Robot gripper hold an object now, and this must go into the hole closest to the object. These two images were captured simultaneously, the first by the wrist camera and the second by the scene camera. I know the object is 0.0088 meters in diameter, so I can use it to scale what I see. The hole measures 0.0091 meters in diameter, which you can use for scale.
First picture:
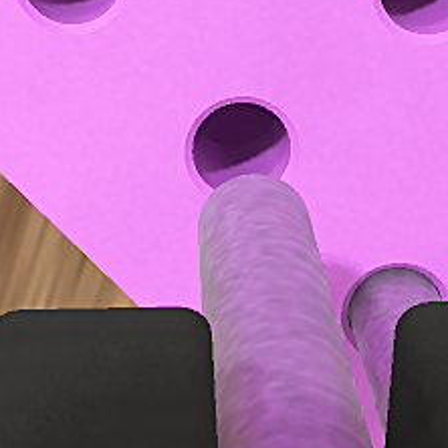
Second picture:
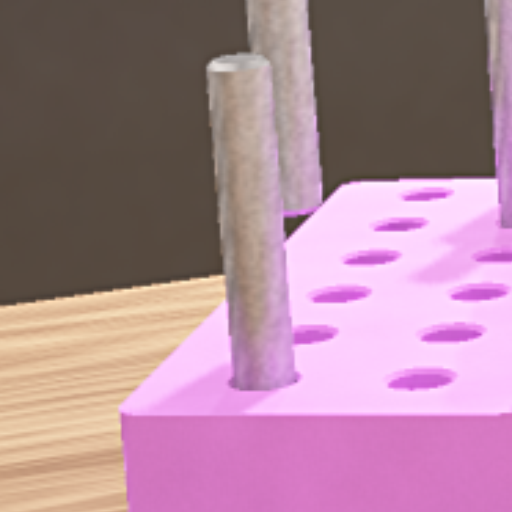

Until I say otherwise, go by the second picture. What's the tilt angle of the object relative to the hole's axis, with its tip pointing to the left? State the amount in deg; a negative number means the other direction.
0

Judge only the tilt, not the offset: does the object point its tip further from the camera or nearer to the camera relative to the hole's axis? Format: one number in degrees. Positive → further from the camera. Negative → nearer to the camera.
0
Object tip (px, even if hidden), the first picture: (253, 223)
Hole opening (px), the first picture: (241, 152)
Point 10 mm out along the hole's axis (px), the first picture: (247, 187)
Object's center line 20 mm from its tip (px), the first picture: (270, 328)
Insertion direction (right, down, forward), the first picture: [0.02, -0.41, 0.91]
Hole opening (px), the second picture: (303, 334)
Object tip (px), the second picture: (293, 210)
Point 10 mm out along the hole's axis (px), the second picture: (298, 268)
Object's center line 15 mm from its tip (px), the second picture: (285, 109)
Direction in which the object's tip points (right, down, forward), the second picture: [0.08, 0.99, 0.11]
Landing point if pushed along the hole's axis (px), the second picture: (303, 334)
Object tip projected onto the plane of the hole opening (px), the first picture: (241, 152)

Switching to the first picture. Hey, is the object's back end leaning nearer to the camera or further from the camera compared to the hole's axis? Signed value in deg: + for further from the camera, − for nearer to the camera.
0
